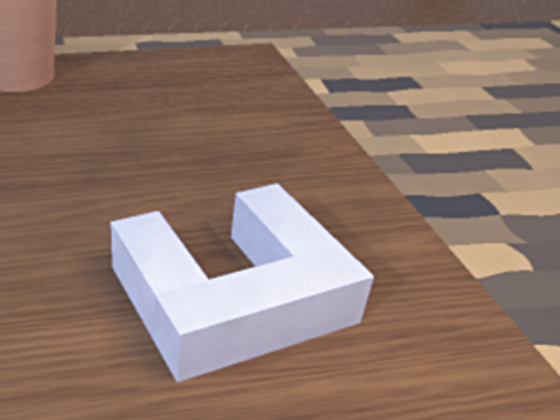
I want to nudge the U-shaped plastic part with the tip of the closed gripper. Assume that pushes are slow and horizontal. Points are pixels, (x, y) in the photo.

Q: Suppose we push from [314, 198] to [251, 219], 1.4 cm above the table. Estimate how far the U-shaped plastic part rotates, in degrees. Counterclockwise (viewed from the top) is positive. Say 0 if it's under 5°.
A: 12

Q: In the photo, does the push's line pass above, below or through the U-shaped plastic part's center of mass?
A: Above it

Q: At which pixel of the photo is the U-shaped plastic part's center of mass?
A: [239, 279]

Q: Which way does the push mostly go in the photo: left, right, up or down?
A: left
